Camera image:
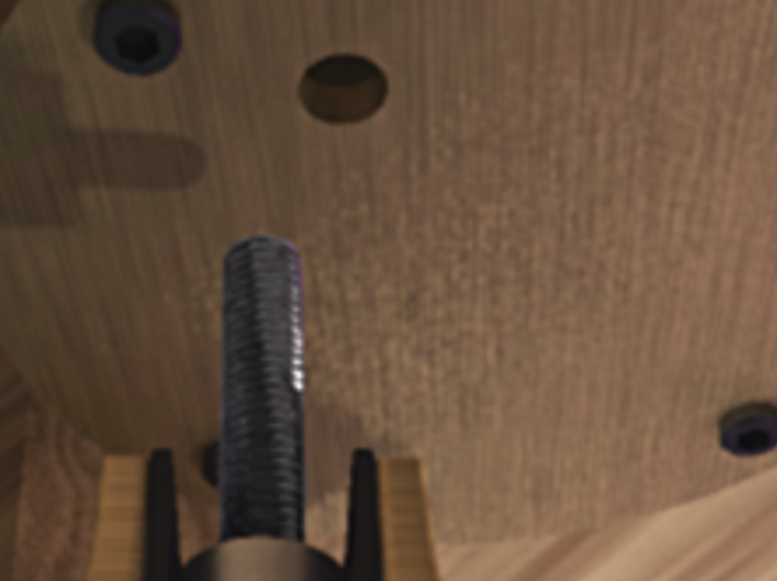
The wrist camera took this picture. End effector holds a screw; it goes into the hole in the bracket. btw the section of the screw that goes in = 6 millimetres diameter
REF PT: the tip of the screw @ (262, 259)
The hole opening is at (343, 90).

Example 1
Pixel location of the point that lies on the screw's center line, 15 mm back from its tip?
(262, 420)

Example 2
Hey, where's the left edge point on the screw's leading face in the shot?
(223, 260)

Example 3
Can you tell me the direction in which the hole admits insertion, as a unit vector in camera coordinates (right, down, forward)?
[0.00, -0.86, 0.51]

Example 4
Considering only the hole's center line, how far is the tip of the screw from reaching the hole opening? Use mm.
9.6 mm

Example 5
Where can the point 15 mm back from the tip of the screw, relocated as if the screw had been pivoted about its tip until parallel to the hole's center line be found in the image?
(262, 421)

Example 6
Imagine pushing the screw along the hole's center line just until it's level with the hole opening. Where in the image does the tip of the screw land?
(262, 167)

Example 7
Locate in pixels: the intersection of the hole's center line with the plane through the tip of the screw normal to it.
(346, 184)

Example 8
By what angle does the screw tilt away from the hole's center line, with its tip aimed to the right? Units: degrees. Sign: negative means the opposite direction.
0

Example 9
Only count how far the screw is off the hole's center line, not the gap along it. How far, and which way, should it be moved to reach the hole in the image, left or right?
6.2 mm right

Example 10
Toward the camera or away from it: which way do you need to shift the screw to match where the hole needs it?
Toward

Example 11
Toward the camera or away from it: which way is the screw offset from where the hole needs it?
Away
